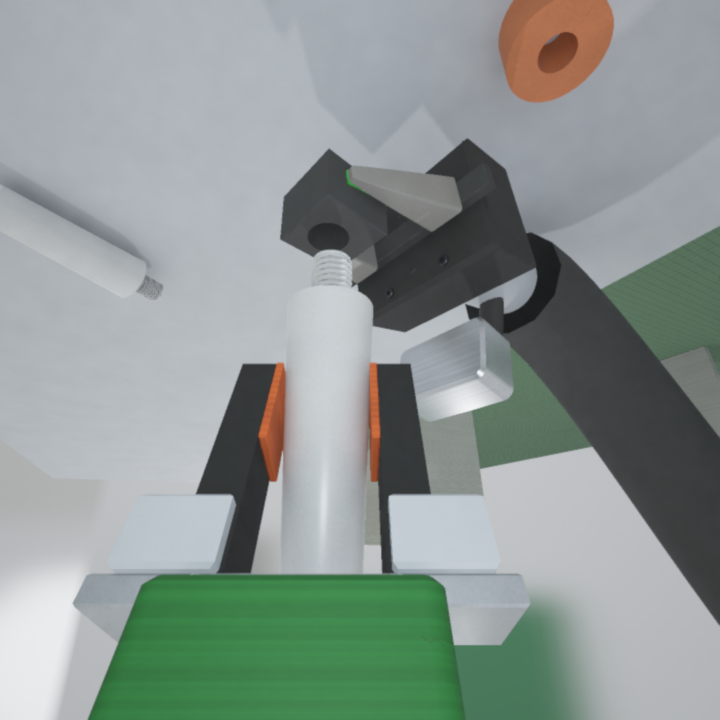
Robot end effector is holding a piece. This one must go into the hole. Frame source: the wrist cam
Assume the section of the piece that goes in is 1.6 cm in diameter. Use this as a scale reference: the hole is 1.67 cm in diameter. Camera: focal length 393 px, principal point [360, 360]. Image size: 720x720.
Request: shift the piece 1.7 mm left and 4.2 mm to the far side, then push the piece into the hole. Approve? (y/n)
No. That move goes the wrong way. Move the piece 1.7 mm left and 4.2 mm to the near side. Then push it straight in.

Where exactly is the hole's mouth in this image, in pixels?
[328, 238]

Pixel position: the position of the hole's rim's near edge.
[328, 222]

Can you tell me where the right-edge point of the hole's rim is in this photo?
[349, 238]

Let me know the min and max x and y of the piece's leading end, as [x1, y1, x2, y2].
[314, 249, 350, 272]

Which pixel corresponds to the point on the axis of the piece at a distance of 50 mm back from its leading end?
[328, 379]

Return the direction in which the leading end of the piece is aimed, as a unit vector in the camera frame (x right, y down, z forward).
[0.00, -0.92, 0.40]

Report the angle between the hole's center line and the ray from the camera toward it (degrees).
48.5°

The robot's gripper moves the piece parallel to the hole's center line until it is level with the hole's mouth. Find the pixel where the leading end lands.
[332, 245]

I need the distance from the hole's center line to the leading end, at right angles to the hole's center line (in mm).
4.5 mm
